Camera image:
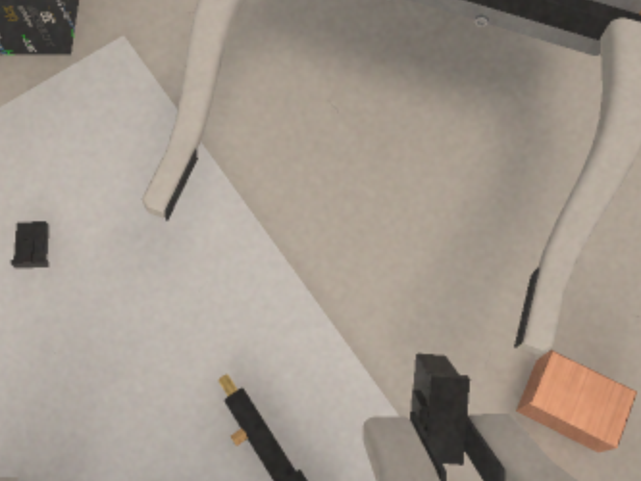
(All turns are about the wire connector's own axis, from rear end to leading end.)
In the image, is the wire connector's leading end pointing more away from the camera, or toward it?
Away
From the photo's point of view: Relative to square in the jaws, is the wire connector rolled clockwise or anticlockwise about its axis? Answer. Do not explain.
Clockwise
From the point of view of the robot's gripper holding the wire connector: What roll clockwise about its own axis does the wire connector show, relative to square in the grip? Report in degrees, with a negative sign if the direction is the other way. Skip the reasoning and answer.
6
